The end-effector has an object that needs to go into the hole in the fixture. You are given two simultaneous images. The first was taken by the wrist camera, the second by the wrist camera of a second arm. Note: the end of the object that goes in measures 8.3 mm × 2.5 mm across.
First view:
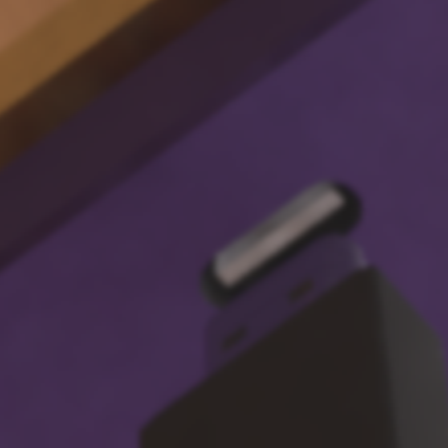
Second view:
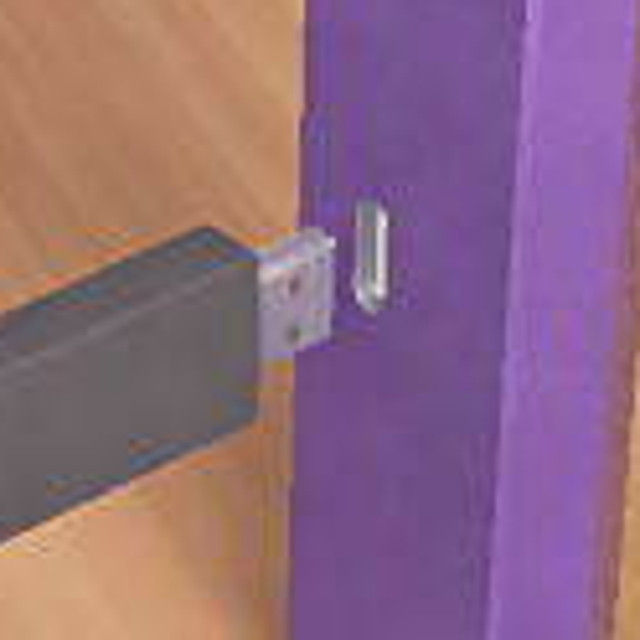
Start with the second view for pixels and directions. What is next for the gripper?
It's lined up and straight, so push it straight in.
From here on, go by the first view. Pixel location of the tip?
(282, 294)
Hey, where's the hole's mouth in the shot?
(280, 246)
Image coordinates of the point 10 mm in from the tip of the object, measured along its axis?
(291, 420)
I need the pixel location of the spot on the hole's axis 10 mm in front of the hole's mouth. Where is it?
(289, 366)
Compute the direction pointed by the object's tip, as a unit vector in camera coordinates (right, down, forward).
[0.00, -0.27, 0.96]
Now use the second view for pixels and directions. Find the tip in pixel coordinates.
(321, 281)
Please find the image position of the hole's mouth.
(371, 257)
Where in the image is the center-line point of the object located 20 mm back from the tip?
(69, 397)
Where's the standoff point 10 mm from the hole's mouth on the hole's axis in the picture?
(249, 314)
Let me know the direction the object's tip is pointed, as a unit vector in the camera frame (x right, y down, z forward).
[0.83, -0.32, 0.45]
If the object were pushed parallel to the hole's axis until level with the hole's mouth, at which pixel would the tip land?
(371, 258)
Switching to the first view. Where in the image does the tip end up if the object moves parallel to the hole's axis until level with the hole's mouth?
(279, 247)
